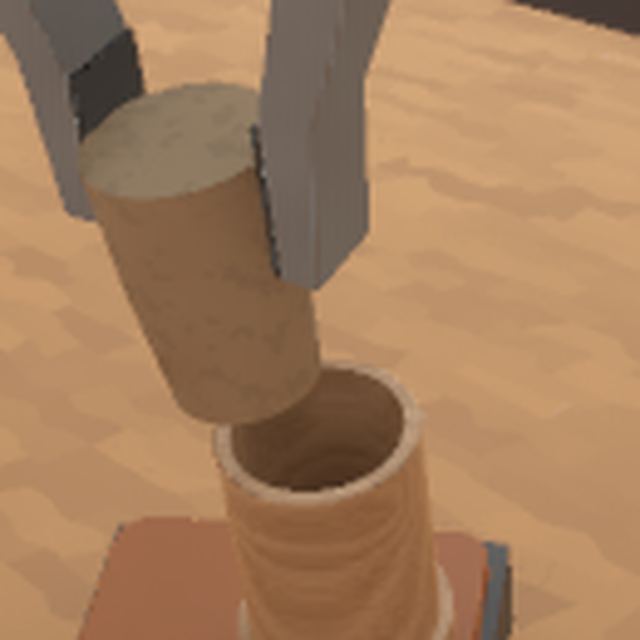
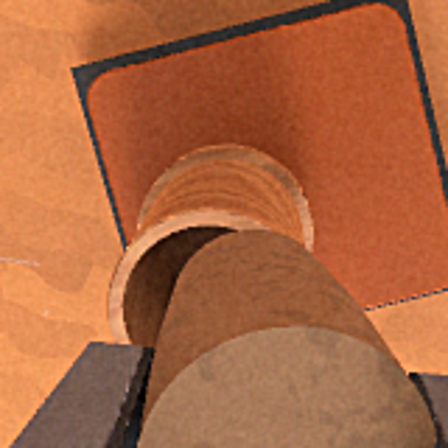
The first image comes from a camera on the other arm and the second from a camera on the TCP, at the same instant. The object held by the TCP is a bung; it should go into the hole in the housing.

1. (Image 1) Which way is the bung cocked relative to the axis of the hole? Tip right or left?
Right
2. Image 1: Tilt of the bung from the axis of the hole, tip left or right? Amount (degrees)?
Right, 5°
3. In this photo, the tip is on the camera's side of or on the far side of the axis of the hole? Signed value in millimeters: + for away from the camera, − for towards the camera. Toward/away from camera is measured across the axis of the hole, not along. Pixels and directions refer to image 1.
-0.7
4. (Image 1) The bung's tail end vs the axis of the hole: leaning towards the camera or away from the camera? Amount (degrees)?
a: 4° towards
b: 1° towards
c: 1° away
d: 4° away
d
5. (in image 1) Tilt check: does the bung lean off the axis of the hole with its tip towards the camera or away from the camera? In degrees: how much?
Towards, 4°
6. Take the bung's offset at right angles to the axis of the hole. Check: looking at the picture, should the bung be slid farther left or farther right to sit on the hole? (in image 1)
Farther right
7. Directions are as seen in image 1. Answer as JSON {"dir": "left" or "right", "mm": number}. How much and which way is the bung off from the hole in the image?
{"dir": "left", "mm": 8.5}
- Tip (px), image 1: [247, 374]
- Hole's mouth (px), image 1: [317, 427]
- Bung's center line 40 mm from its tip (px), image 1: [178, 138]
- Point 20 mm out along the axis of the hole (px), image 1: [301, 325]
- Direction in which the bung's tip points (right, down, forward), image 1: [0.13, 0.80, 0.59]
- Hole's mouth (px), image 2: [209, 309]
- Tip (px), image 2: [252, 307]
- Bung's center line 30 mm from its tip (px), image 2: [276, 416]
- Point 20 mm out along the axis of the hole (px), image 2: [196, 365]
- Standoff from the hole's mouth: 13.4 mm
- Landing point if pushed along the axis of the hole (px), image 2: [254, 275]
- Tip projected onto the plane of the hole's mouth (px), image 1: [259, 441]
